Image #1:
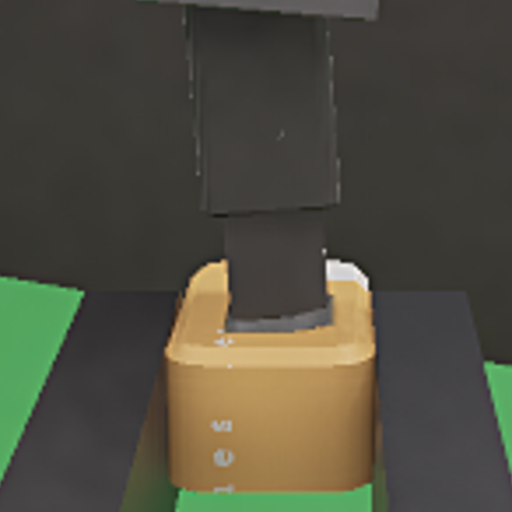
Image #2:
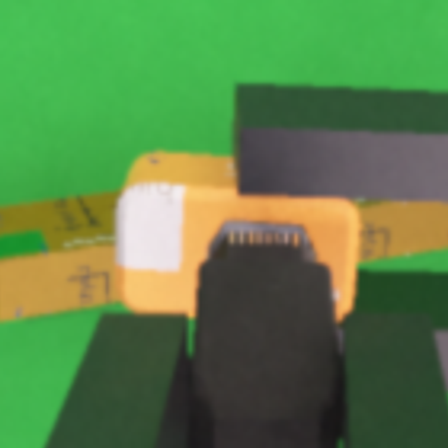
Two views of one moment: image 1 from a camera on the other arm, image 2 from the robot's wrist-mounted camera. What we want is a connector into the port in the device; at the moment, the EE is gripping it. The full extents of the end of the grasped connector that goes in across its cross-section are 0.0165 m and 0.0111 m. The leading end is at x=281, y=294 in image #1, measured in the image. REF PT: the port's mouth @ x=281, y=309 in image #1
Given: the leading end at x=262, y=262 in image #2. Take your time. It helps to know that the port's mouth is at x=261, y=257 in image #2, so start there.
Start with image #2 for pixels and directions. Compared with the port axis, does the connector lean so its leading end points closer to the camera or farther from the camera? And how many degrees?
4° closer

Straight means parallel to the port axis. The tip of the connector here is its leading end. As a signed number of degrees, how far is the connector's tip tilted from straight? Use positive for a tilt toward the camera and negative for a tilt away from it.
+4°

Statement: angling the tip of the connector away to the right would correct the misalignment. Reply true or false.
true

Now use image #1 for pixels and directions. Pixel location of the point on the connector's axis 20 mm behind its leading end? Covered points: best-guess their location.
x=267, y=130

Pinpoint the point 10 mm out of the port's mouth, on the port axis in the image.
x=280, y=227

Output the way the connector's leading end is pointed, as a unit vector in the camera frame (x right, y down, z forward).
[0.07, 0.97, 0.22]

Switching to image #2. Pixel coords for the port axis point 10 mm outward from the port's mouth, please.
x=259, y=284

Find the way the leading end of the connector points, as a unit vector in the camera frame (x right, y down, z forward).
[-0.04, -0.42, 0.91]

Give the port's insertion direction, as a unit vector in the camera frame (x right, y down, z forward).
[0.01, -0.35, 0.94]

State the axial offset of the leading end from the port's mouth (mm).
1.9

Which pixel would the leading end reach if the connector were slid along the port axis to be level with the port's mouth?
x=263, y=257

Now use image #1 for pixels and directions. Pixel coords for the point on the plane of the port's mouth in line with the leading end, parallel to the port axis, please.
x=281, y=310
